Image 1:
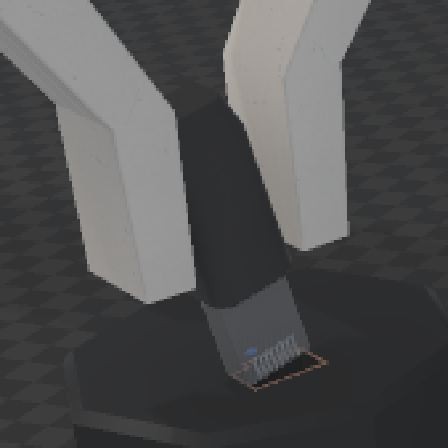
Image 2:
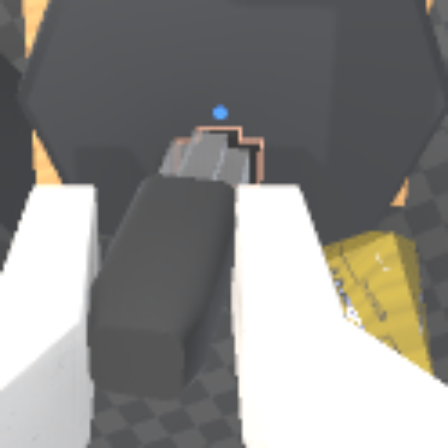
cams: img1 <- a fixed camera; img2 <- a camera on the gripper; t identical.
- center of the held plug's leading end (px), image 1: (269,362)
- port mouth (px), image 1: (278,368)
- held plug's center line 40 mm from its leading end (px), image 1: (189,138)
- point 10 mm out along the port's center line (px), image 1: (271,308)
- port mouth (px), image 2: (218,163)
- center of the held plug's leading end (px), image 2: (210,164)
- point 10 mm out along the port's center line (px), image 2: (221,197)
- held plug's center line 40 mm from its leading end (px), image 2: (147,330)
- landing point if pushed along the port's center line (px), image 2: (210,160)
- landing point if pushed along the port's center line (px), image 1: (270,370)
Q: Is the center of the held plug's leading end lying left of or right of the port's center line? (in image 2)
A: left
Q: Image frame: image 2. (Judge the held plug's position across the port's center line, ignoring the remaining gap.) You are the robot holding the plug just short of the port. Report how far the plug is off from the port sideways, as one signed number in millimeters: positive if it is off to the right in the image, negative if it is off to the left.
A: -1.2 mm
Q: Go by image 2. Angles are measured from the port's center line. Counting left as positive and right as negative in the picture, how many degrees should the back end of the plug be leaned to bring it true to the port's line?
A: -13°
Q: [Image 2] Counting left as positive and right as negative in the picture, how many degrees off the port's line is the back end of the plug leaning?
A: 13°
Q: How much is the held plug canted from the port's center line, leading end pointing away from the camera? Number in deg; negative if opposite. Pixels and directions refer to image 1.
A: +6
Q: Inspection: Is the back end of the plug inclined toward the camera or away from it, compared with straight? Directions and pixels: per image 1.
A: The back end is inclined 6° toward the camera.
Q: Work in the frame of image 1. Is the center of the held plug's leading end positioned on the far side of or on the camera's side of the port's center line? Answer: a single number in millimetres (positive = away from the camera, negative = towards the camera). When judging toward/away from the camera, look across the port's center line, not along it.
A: -0.1
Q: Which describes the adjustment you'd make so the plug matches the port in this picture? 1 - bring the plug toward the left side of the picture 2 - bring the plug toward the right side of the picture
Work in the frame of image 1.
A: 2
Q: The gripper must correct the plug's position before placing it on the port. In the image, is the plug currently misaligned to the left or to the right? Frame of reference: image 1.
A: To the left
